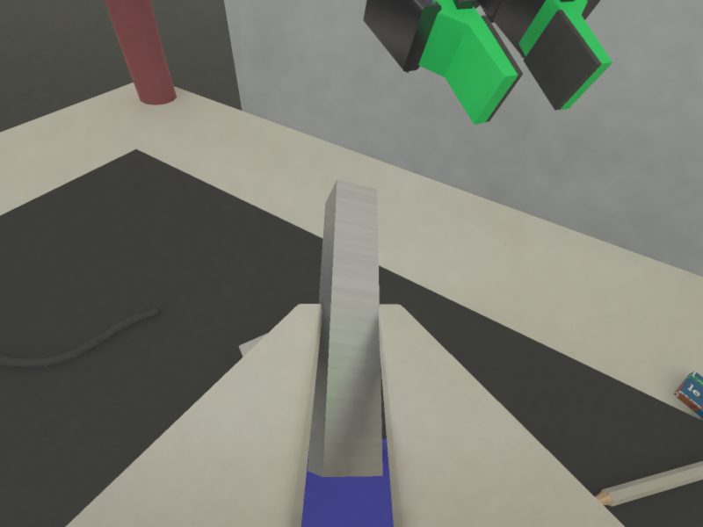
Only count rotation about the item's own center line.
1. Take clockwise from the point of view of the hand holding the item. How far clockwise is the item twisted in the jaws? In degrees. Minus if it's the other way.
20
